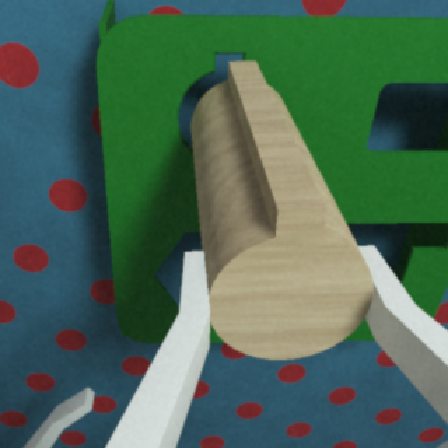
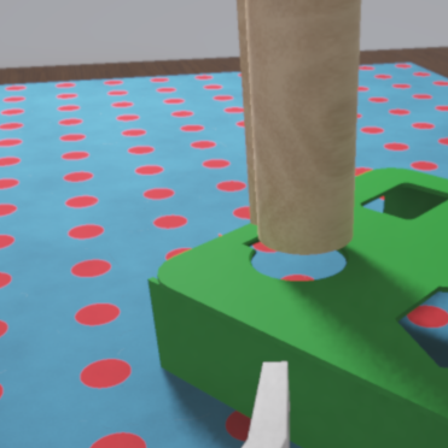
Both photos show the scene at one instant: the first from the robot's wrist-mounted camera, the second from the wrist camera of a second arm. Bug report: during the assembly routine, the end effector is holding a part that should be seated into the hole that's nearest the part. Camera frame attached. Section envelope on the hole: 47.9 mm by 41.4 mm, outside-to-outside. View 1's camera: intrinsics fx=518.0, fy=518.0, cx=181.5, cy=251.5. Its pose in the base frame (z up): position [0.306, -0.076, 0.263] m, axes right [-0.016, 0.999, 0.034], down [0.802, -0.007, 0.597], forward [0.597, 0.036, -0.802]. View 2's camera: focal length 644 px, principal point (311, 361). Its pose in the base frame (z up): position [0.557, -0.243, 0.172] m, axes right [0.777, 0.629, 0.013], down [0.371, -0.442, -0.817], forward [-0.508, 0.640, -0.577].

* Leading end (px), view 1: (239, 126)
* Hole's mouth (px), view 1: (225, 119)
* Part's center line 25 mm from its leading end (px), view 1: (246, 151)
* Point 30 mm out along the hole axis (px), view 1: (233, 149)
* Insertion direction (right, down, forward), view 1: [-0.03, -0.60, 0.80]
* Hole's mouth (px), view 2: (298, 257)
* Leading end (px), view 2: (305, 234)
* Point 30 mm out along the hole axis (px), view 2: (299, 190)
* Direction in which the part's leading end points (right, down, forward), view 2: [0.00, 0.82, 0.58]
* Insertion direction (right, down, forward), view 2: [-0.01, 0.82, 0.58]
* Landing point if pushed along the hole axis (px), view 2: (305, 253)
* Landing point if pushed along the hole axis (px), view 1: (236, 118)

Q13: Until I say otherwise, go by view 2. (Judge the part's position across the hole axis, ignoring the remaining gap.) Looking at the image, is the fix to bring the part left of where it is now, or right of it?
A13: The fix is to bring it left.

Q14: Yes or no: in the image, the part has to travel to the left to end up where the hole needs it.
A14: Yes

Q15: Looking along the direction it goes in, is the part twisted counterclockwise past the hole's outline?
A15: Yes.

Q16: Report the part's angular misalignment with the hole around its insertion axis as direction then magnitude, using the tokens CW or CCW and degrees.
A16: CCW 2

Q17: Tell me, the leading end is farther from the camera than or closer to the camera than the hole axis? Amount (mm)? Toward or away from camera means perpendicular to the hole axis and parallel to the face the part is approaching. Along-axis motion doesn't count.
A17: 4 mm farther

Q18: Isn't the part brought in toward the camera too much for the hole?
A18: No

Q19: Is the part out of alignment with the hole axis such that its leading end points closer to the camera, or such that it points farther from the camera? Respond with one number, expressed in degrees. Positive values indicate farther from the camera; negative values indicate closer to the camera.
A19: 0

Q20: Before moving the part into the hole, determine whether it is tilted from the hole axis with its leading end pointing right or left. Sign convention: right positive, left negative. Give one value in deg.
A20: 1

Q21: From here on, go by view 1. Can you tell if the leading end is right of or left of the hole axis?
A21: Right

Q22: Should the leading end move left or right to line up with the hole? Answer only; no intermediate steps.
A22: Left
